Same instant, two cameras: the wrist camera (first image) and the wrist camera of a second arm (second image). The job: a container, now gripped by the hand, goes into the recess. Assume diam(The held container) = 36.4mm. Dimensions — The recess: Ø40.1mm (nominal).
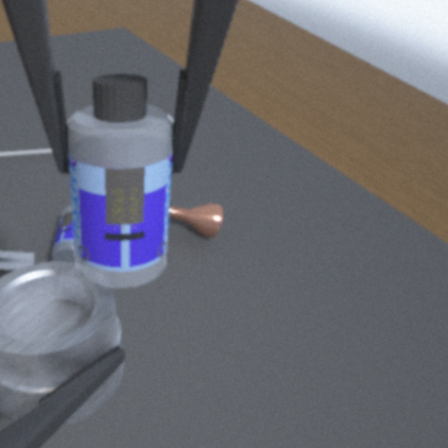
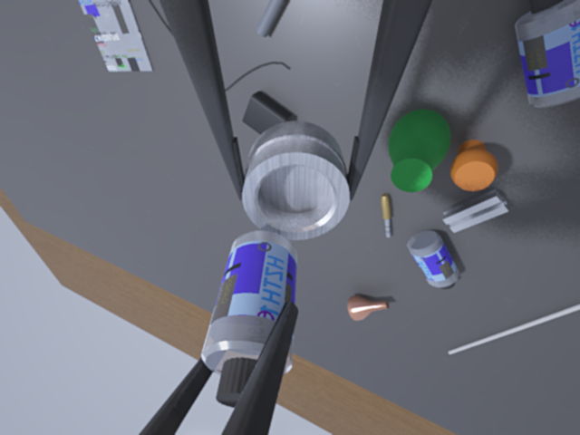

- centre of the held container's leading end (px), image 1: (120, 263)
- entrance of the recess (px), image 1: (44, 301)
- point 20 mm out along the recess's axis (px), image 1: (37, 260)
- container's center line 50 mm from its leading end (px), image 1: (120, 146)
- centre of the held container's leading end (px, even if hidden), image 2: (264, 251)
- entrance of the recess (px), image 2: (295, 201)
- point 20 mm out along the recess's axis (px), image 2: (295, 226)
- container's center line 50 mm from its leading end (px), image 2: (250, 339)
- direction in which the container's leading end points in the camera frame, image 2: [0.06, -0.66, 0.75]
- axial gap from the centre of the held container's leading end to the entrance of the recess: 10 mm
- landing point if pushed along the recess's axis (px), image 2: (266, 239)
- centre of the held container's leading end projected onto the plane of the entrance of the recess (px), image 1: (121, 283)
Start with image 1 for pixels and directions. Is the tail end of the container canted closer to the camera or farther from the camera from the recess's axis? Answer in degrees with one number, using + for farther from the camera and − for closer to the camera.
0
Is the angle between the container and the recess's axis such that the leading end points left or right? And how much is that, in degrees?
left, 3 deg
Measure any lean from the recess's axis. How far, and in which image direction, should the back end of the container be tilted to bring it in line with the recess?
3° to the left
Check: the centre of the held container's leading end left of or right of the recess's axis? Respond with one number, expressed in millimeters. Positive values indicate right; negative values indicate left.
32
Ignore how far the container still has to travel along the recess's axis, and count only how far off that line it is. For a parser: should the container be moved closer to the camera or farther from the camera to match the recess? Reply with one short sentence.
It should be moved closer to the camera.
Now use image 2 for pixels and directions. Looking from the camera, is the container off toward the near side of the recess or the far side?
Far side
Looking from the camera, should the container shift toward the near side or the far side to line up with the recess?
Near side
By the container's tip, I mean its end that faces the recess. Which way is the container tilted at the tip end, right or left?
Right
